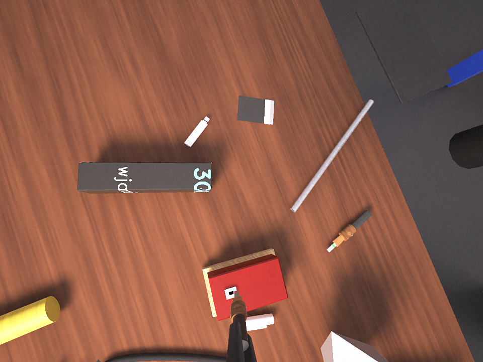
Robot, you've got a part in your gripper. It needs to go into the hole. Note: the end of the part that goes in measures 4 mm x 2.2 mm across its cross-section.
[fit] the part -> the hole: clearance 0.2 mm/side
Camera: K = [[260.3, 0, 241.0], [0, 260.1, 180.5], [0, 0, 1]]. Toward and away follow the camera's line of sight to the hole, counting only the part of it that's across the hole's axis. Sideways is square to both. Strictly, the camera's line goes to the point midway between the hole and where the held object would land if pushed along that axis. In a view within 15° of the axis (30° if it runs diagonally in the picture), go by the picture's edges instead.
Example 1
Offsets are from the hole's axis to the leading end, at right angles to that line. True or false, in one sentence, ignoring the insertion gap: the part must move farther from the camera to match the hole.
True, it must move farther from the camera.
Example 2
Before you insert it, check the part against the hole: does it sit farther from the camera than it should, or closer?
Closer
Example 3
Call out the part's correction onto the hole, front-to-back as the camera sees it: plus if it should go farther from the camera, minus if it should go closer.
+4.8 mm
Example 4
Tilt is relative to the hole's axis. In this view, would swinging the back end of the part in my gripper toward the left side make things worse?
Yes
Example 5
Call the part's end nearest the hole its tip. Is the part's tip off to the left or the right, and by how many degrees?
The right, 11°
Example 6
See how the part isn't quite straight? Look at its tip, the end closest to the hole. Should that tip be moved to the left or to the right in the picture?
Left
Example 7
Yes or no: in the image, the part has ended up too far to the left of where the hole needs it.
No
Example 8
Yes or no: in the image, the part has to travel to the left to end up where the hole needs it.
Yes
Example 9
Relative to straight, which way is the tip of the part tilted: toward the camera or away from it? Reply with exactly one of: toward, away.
toward
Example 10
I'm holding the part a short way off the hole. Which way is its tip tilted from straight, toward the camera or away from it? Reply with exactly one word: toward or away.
toward
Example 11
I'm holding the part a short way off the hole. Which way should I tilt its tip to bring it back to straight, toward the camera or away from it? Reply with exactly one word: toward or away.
away
